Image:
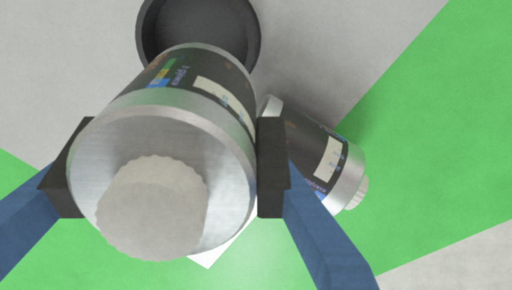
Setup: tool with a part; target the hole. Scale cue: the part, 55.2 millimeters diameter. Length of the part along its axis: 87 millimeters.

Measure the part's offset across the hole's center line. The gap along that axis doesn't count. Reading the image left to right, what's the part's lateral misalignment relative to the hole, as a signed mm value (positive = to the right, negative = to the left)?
+13 mm
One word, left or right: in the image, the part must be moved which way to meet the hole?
left
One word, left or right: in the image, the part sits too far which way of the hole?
right
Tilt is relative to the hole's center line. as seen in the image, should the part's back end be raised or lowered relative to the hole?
it should be raised.
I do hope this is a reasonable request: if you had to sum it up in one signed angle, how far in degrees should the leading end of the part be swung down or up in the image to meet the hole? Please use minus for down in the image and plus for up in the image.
-5.4°
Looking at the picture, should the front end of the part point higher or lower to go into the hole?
lower
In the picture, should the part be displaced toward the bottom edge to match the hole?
No
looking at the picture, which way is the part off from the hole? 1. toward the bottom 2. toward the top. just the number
1
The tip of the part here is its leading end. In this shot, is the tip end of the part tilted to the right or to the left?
It's tilted to the left.
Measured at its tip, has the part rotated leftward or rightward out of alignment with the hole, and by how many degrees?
Leftward, 4.9°
